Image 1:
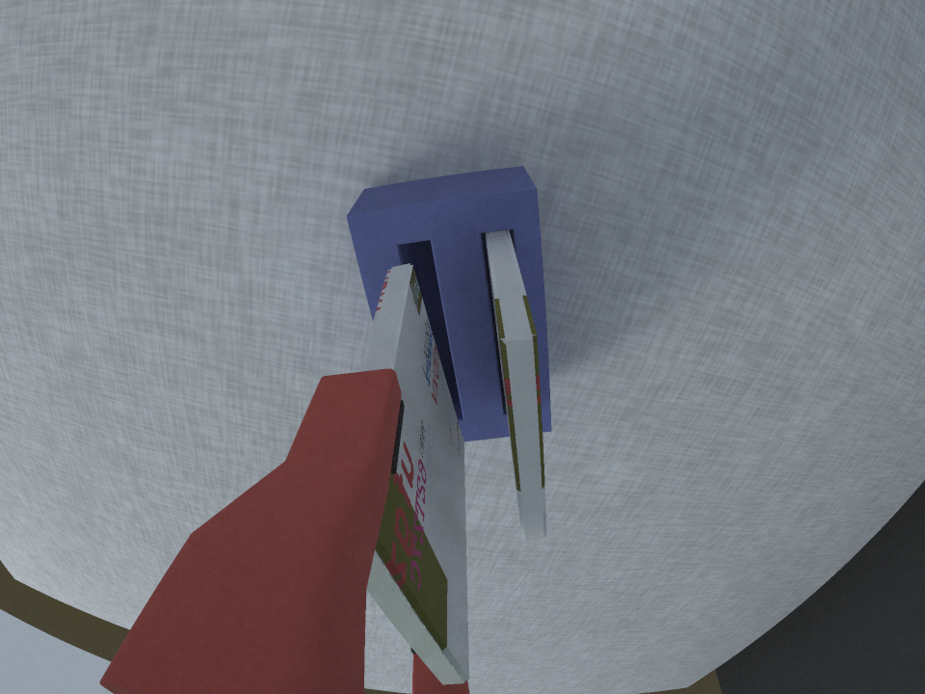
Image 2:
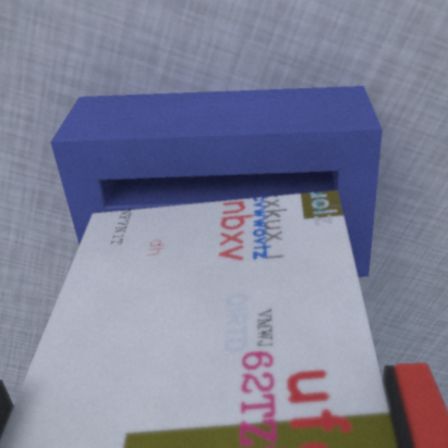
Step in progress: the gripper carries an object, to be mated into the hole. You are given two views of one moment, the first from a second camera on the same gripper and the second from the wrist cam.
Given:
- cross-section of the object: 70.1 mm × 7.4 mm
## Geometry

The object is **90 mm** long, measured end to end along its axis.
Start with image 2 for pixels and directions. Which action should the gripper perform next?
Roll the object 4° clockwise, as seen from its back end. Then slide it straight in.
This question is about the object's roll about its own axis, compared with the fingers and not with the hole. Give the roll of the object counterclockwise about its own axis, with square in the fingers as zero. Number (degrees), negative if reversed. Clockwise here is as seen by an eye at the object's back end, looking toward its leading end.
4
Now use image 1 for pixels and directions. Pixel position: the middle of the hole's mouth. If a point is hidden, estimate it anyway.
[434, 342]
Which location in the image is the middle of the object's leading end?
[430, 363]
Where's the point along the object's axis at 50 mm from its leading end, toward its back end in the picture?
[422, 482]
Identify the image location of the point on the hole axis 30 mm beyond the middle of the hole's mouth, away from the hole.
[430, 398]
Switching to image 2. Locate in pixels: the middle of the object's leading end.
[216, 209]
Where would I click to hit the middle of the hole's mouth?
[220, 189]
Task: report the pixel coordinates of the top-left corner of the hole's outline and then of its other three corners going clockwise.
[99, 181], [338, 171], [337, 198], [105, 207]
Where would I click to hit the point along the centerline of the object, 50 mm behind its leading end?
[203, 346]
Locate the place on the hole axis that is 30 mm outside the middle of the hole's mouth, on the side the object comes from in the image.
[214, 253]
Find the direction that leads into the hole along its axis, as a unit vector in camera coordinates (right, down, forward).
[-0.02, -0.55, 0.84]
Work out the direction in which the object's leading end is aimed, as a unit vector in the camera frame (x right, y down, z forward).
[-0.02, -0.55, 0.84]
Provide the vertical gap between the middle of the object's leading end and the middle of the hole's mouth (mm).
12 mm
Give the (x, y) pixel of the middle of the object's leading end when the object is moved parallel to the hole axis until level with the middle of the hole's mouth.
[218, 187]
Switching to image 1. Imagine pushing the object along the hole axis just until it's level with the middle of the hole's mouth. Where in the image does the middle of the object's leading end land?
[431, 343]
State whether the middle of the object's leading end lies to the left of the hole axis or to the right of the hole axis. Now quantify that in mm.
left, 1 mm
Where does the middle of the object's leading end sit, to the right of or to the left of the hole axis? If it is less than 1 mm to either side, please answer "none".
none
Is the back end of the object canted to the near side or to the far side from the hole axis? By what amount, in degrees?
0°
